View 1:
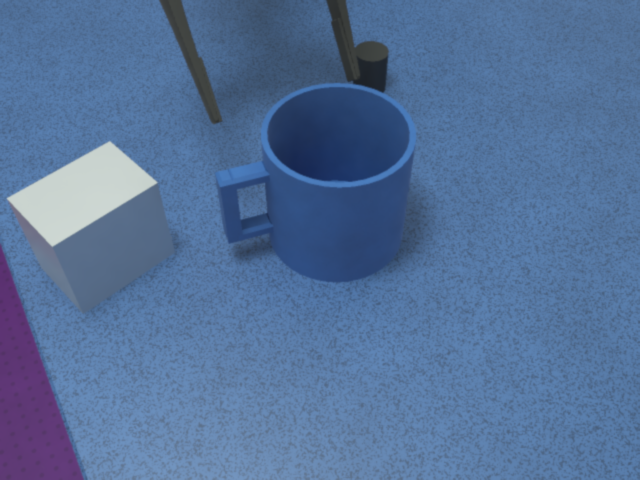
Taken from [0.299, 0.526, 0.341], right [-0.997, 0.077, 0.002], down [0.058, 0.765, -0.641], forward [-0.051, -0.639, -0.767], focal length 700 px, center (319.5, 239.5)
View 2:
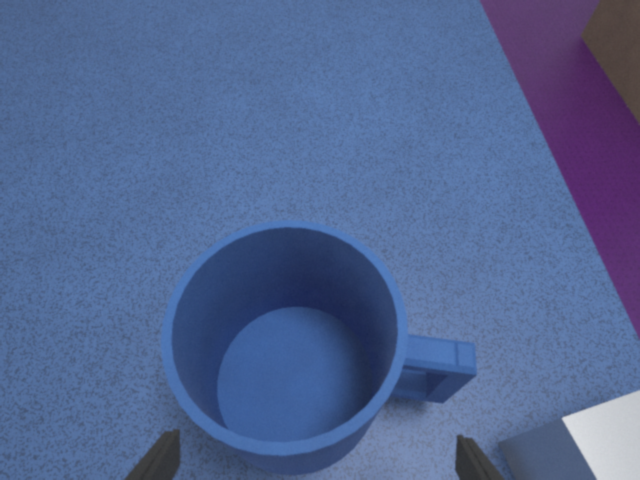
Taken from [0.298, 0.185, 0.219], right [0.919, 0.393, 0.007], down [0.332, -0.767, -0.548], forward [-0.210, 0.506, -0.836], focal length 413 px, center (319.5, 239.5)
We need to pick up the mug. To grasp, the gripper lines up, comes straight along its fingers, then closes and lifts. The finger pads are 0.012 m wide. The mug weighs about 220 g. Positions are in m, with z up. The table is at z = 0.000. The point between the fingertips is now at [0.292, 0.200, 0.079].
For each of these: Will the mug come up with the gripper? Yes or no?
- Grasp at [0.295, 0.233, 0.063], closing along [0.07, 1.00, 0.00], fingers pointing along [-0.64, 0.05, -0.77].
Yes
